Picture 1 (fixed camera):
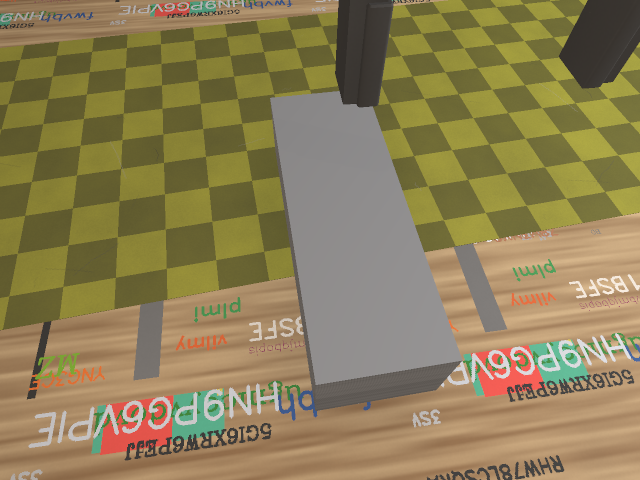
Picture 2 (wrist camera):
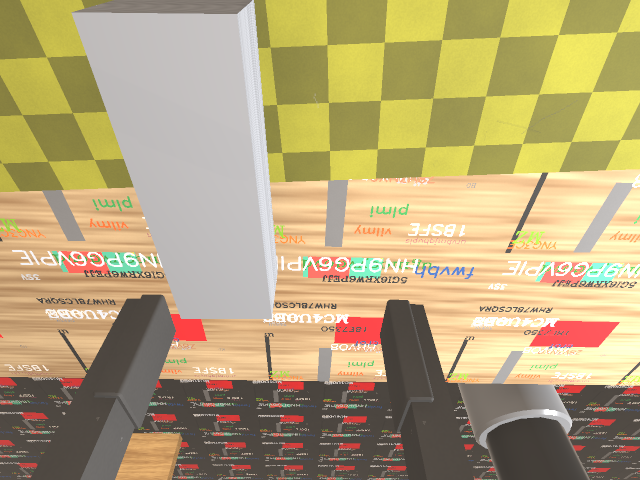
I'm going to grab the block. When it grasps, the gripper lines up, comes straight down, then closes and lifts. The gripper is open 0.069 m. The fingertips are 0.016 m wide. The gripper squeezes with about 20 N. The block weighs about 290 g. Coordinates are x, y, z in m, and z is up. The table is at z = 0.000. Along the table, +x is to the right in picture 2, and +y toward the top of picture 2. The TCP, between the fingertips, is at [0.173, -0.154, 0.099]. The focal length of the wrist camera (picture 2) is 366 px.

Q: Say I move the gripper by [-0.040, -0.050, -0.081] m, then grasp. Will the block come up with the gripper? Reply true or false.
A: true
